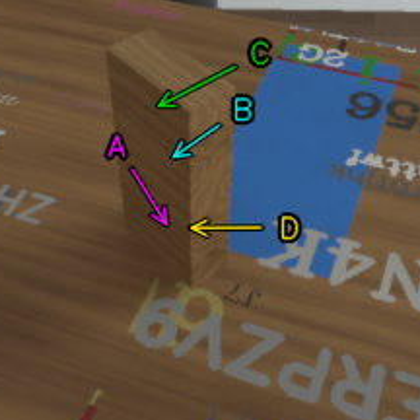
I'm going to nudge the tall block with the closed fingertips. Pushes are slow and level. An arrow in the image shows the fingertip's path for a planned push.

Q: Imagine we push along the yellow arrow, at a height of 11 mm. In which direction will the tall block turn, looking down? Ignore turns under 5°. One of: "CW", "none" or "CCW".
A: CW
